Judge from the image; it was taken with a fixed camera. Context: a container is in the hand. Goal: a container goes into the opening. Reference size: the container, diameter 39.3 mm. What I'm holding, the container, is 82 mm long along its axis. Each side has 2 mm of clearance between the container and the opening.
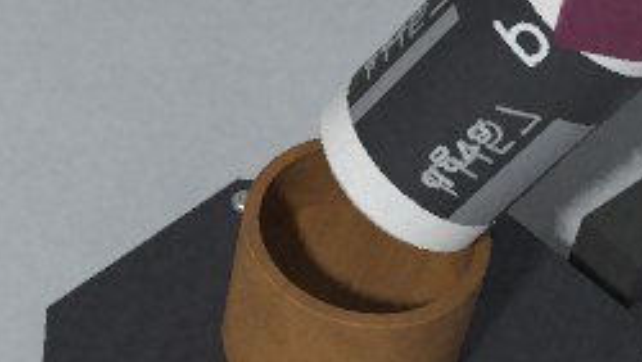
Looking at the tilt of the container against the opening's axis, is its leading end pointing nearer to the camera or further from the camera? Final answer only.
nearer
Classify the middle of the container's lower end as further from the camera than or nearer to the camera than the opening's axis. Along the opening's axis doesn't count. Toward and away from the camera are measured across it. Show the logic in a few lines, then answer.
Leading end at (395, 175), opening at (367, 227)
Gap along the axis ≈ 9.9 mm
Pushed straight in, it lands at (387, 207)
Its miss has a component of 23.6 px further from the camera
Scale that way ≈ 3.82 px/mm
Offset = 23.6 / 3.82 = 6.2 mm
=> further
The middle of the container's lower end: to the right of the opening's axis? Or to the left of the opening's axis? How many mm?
right, 2.9 mm
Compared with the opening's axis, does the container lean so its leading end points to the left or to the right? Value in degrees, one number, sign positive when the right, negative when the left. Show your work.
Leading end at (395, 175)
30 mm back along its center line: (494, 81)
If it were straight, that would be at (422, 71)
The difference has a component of 72.5 px to the right
At about 5.4 px/mm, that's 72.5 / 5.4 = 13.4 mm
Its tail end leans asin(13.4 / 30) = 27° that way, so its leading end points to the left
=> -27
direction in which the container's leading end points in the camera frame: [-0.53, 0.56, 0.64]
